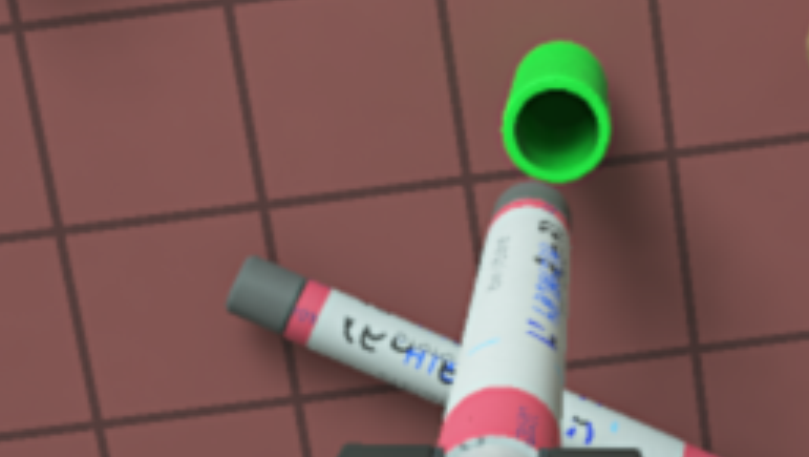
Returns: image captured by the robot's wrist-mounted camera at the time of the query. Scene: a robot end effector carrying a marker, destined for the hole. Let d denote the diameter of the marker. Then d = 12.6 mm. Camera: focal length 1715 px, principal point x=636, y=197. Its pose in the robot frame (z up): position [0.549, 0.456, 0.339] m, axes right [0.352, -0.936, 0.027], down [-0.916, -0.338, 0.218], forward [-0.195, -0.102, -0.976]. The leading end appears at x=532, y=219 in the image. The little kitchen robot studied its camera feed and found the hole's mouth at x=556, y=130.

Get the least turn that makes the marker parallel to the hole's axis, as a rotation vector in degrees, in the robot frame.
[0, 1, 0]
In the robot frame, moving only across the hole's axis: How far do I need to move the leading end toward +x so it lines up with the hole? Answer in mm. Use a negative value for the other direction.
9.8
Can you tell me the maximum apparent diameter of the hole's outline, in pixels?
86 px
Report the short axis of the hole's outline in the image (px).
84 px
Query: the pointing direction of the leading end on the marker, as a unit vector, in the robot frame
[0.01, 0.00, -1.00]
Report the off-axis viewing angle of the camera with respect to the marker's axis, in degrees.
14 degrees
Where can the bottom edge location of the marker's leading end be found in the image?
x=532, y=251
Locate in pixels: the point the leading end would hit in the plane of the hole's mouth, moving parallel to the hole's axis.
x=537, y=182
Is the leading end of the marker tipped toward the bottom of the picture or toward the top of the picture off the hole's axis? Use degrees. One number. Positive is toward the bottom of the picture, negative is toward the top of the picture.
-1
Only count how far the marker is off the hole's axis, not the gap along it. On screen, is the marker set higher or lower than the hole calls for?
lower
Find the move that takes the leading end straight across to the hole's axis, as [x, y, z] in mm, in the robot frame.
[9.8, 0.0, 0.0]
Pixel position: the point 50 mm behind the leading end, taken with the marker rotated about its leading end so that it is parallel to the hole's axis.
x=519, y=307
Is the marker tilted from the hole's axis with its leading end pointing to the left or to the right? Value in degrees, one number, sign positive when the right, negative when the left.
0
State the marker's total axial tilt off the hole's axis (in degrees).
1 degree
